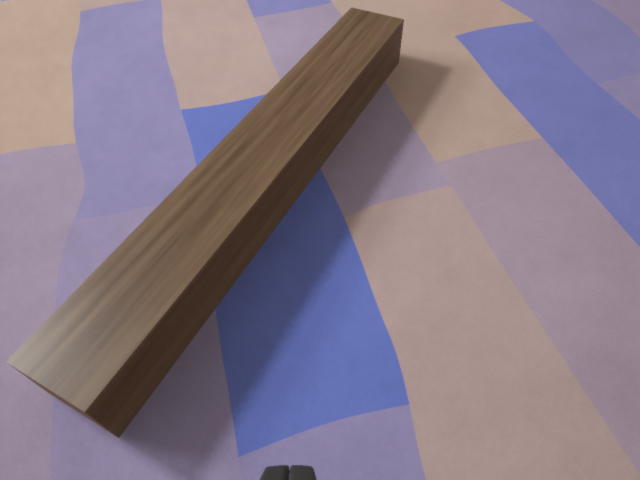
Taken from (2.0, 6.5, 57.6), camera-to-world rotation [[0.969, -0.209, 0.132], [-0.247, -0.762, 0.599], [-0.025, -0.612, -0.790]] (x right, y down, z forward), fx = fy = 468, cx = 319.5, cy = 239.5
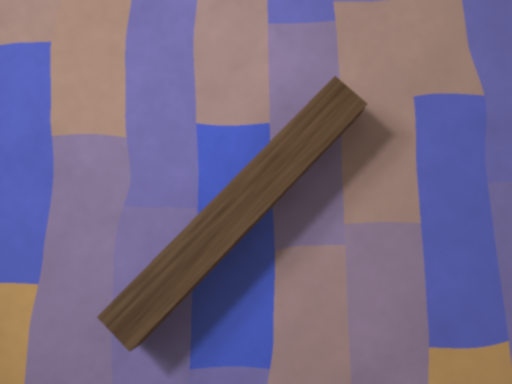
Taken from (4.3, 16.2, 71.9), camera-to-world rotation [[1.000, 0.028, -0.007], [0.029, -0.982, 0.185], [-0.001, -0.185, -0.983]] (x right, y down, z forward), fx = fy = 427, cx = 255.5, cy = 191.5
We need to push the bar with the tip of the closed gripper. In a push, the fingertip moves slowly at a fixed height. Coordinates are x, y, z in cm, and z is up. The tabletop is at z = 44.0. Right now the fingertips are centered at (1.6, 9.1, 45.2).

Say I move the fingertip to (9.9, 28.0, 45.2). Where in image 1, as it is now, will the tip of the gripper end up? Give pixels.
(373, 32)

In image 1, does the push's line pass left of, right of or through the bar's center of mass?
Right of it

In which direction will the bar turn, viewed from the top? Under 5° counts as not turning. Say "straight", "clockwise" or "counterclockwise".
counterclockwise

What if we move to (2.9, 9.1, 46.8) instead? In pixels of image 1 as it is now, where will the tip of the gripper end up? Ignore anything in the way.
(344, 445)
